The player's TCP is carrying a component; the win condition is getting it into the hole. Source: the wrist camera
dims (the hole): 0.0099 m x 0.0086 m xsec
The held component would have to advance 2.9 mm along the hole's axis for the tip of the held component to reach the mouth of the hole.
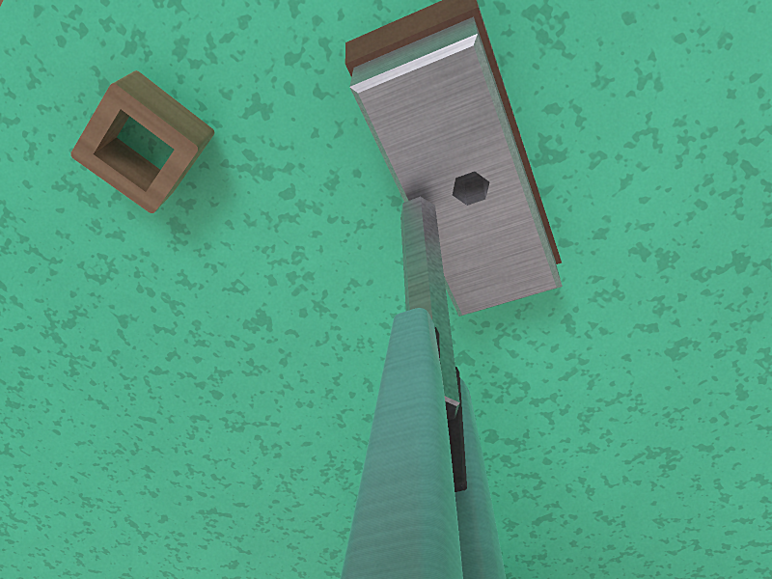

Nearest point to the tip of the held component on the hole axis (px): [471, 194]
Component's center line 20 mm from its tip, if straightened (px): [417, 257]
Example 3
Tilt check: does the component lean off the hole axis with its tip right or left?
Left
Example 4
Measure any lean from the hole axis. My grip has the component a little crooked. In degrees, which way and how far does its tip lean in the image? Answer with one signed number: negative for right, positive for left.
3°
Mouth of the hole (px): [470, 188]
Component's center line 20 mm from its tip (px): [422, 262]
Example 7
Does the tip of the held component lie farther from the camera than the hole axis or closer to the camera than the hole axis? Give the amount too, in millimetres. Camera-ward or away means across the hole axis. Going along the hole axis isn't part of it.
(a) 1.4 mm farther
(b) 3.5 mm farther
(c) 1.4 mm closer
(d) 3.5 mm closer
b
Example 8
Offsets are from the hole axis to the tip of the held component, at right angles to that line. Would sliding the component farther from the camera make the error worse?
Yes
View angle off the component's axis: 37 degrees
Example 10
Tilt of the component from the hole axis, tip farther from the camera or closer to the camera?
Closer
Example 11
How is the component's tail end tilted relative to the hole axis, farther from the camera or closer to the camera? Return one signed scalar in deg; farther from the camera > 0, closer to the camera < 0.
5
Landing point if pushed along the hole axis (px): [417, 204]
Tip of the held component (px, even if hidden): [417, 210]
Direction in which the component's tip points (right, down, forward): [-0.02, -0.69, 0.73]
